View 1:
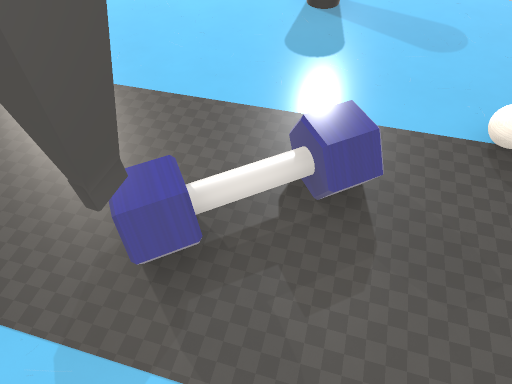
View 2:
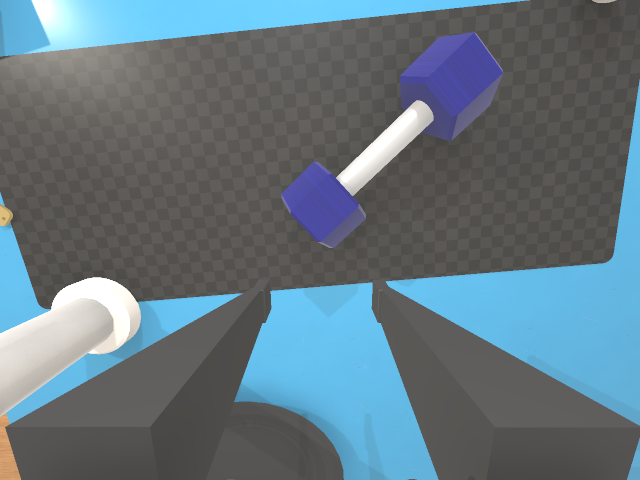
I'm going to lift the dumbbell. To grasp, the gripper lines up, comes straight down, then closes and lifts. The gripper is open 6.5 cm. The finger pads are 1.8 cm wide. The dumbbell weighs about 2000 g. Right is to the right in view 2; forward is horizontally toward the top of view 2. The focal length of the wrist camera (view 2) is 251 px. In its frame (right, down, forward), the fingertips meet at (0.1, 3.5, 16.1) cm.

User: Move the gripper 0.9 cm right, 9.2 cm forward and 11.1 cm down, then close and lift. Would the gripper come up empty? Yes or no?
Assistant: Yes

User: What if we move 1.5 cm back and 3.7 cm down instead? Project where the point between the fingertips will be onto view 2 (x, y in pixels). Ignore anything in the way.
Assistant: (321, 293)

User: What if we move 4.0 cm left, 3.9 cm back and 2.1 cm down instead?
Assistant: (267, 331)

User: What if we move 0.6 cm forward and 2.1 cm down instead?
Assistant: (321, 274)

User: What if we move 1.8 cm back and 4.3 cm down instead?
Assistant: (321, 294)
